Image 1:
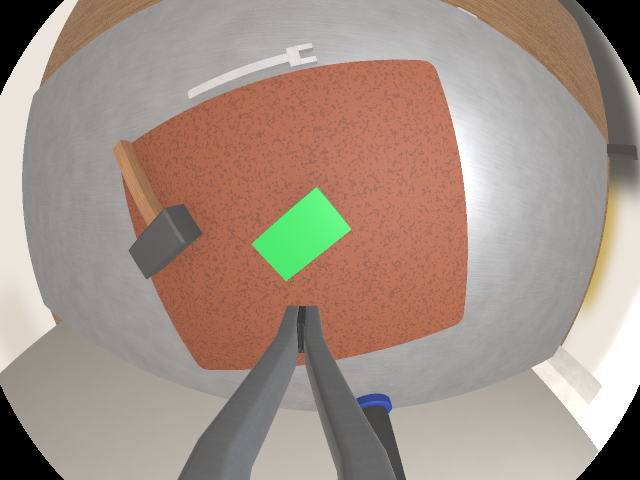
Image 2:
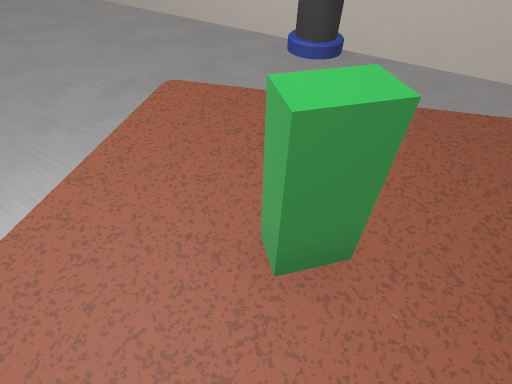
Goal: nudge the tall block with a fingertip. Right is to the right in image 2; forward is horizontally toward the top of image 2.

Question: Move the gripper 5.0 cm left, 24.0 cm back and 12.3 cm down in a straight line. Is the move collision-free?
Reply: Yes.
